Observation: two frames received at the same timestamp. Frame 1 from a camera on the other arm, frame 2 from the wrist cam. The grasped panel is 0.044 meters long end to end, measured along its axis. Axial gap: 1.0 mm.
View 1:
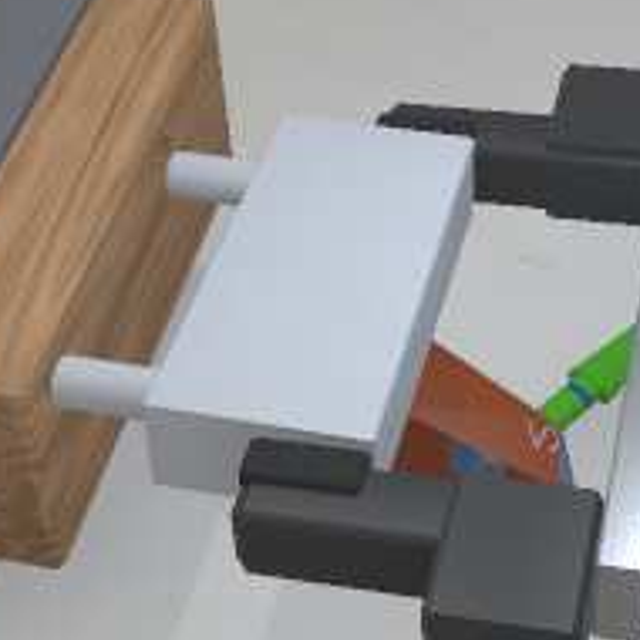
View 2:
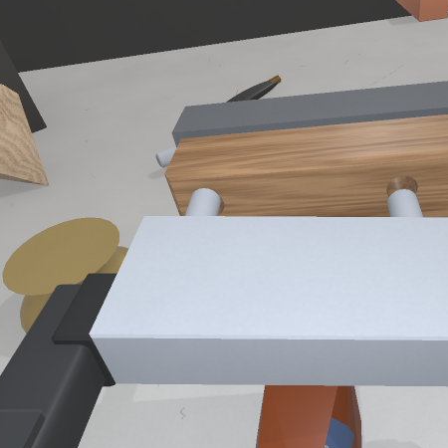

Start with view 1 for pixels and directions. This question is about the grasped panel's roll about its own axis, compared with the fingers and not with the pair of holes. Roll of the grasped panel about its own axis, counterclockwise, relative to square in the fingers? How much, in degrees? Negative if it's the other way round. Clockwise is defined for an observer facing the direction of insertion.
0
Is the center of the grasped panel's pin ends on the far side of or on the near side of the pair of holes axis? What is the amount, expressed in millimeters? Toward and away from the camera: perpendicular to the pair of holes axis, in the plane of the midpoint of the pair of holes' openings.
0 mm
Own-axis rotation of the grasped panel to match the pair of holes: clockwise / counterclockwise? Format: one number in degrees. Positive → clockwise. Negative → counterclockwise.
-6
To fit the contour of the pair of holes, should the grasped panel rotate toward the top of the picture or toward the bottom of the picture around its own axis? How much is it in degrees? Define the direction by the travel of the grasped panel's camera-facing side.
down, 6°
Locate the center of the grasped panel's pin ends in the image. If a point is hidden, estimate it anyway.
[118, 269]
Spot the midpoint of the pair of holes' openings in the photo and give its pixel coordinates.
[112, 268]
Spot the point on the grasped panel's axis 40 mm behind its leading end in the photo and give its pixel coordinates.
[399, 310]
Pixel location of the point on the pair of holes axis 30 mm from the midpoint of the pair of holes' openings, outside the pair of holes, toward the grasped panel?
[320, 298]
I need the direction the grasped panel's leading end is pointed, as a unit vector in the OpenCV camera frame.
[-0.97, -0.14, 0.21]
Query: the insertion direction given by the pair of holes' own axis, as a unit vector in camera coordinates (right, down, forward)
[-0.97, -0.14, 0.21]
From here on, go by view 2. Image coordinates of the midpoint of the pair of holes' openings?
[304, 196]
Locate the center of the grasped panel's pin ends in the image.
[303, 199]
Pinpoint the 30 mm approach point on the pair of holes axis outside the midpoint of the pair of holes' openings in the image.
[303, 291]
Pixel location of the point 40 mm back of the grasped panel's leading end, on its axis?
[302, 342]
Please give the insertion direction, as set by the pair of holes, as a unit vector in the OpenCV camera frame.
[0.01, -0.65, 0.76]
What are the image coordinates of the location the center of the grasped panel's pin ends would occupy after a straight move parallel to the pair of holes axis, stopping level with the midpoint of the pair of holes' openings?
[304, 196]
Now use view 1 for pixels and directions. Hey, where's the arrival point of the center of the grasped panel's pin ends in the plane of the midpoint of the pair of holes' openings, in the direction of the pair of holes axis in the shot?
[112, 268]
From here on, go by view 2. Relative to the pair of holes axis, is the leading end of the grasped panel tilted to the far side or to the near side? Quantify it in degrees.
0°
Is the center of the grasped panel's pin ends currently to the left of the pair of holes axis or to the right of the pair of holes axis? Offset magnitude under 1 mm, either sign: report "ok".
ok
